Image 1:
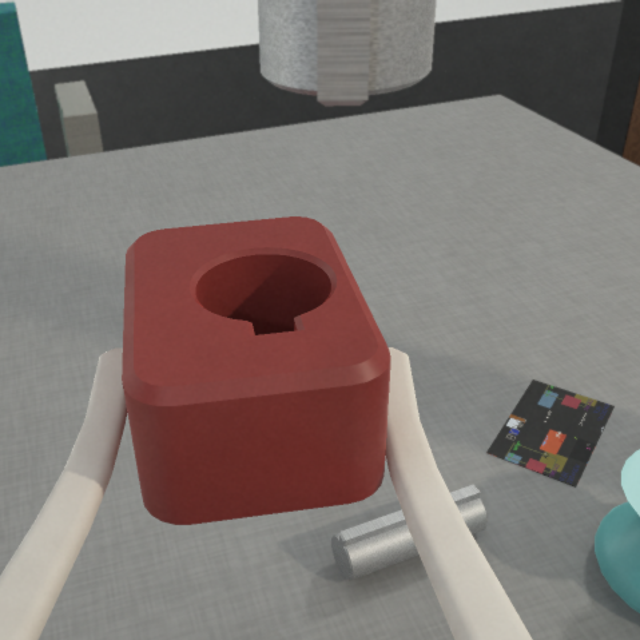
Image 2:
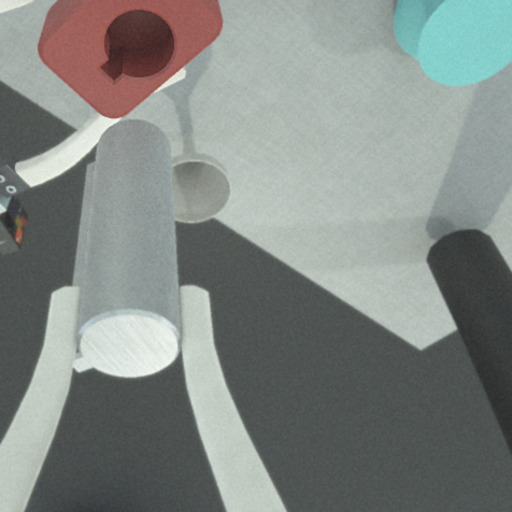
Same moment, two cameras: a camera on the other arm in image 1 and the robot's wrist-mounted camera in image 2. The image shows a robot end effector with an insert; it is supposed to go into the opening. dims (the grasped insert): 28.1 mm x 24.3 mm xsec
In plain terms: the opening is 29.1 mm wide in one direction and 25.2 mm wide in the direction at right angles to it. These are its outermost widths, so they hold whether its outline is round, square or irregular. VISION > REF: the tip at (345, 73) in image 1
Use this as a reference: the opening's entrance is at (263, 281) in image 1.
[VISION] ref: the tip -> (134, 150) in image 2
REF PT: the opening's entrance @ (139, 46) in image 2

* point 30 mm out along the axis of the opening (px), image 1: (255, 122)
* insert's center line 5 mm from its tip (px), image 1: (345, 37)
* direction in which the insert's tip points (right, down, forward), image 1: [0.04, 0.85, 0.53]
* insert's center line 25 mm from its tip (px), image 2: (132, 196)
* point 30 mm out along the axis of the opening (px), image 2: (138, 86)
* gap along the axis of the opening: 40.4 mm
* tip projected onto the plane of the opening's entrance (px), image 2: (135, 91)
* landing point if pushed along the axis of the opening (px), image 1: (341, 311)
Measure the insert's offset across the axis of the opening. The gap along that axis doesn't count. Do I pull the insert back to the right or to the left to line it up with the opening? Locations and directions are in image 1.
left
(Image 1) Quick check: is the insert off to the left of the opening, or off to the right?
It's off to the right.
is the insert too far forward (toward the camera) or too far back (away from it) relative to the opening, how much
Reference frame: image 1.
too far forward, 10.9 mm
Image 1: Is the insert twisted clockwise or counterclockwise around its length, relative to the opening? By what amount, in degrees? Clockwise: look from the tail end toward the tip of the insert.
14° clockwise
